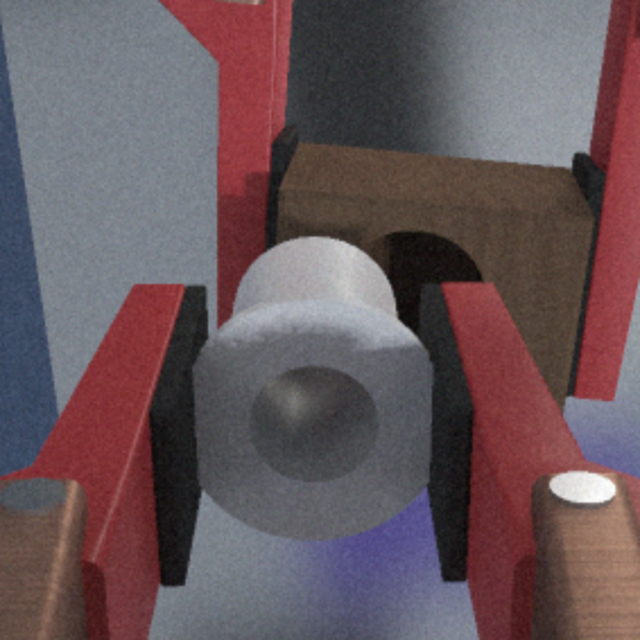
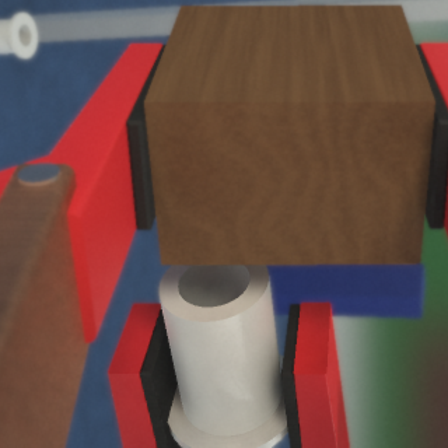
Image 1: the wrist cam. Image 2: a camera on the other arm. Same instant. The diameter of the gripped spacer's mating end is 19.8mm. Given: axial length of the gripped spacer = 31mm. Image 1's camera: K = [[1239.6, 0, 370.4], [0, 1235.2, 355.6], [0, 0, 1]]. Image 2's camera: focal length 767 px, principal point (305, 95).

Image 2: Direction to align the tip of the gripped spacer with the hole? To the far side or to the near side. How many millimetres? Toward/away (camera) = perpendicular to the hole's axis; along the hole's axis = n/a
far side, 1 mm
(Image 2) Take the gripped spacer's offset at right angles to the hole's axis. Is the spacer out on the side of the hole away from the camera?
No
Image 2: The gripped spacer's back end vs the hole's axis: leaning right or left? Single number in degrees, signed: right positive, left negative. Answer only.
4.3
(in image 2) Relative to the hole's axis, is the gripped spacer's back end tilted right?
yes
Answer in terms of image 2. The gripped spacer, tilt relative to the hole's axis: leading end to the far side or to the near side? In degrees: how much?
near side, 0.7°
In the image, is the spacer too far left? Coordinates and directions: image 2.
Yes
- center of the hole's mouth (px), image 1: (411, 303)
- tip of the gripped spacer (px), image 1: (315, 313)
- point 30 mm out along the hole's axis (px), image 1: (410, 391)
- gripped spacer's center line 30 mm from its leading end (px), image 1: (313, 420)
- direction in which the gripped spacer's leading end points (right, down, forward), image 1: [-0.04, -0.39, 0.92]
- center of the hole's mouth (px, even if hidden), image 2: (280, 216)
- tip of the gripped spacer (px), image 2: (214, 281)
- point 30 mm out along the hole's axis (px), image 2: (282, 344)
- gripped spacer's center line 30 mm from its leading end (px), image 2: (233, 397)
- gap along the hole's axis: 13 mm
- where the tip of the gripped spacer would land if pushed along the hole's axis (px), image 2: (210, 223)
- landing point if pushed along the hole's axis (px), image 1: (322, 281)
